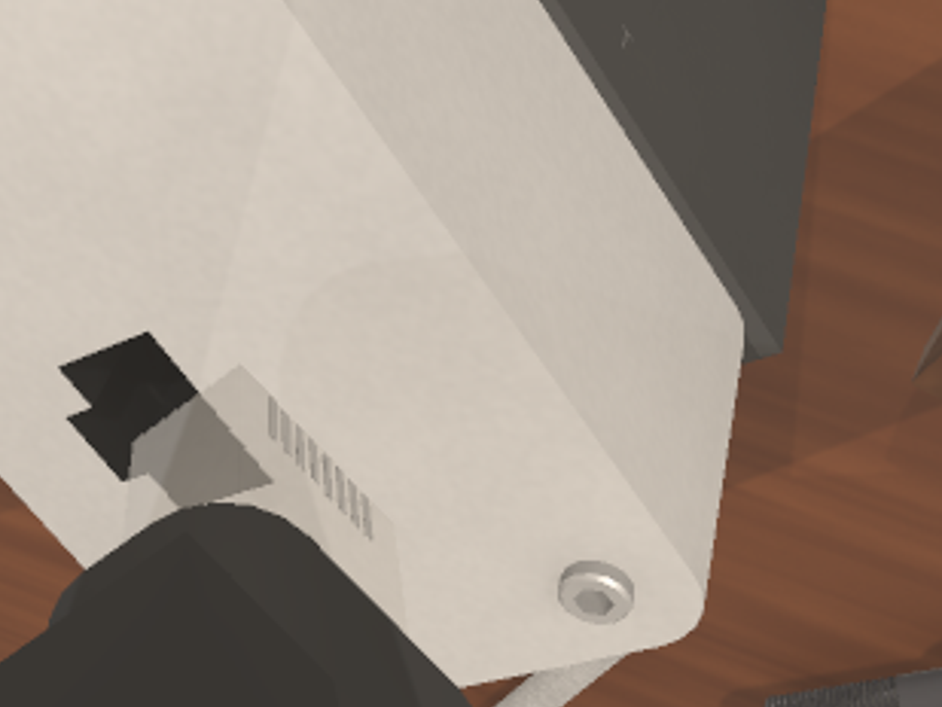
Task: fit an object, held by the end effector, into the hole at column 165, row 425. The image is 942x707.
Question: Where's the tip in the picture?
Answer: (265, 480)

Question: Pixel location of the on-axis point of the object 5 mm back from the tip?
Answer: (266, 540)

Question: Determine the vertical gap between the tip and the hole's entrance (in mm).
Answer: 11.4 mm

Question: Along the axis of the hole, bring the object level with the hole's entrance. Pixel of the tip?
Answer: (328, 330)

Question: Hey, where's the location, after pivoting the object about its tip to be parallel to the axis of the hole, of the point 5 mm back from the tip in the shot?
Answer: (233, 556)

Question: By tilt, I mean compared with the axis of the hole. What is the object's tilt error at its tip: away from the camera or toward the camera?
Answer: The tip is off by 19° away from the camera.

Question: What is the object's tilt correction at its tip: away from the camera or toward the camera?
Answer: The tip needs 19° toward the camera.

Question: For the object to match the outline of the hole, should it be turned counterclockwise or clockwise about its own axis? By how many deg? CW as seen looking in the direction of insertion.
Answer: clockwise, 5°

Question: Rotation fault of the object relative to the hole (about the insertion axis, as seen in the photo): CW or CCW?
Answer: CCW

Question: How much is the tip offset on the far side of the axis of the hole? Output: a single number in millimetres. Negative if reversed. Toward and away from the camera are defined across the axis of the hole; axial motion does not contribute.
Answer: -12.2

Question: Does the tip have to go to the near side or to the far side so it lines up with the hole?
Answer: far side

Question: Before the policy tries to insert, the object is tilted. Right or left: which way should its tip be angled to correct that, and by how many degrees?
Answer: Right, 12 degrees

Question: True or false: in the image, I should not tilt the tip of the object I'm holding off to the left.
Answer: True
